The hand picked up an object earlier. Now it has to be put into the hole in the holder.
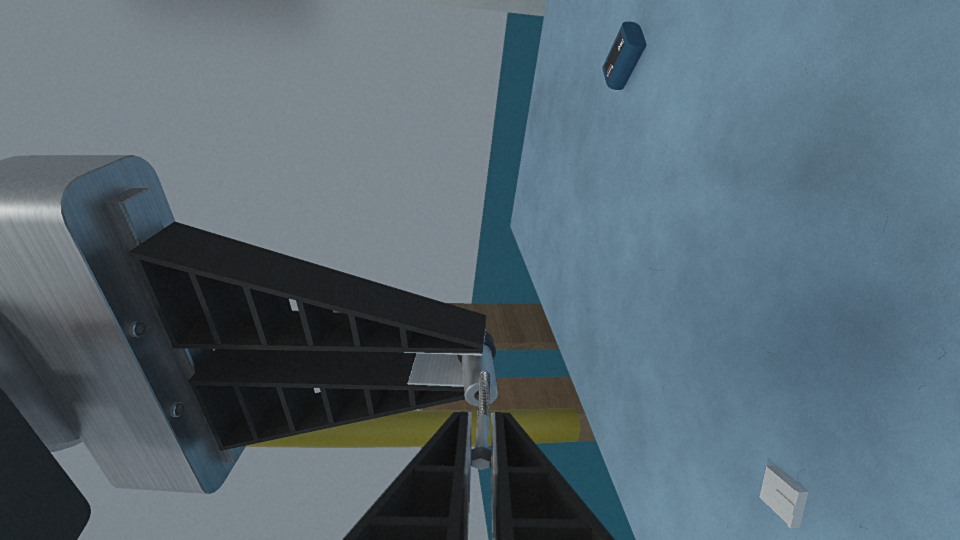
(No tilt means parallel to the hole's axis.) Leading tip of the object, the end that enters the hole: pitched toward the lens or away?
Toward the lens
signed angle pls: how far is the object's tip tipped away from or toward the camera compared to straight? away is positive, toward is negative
-5°
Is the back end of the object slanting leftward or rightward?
It slants leftward.
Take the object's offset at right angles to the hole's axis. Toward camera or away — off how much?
10 mm toward the camera.
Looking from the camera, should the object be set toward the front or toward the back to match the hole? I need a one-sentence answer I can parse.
It should be set toward the back.
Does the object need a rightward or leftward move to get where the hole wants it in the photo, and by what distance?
Leftward, 2 mm
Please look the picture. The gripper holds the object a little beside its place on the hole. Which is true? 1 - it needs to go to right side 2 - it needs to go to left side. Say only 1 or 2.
2
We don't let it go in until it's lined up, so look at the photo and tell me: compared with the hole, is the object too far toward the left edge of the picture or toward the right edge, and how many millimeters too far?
Toward the right edge, 2 mm
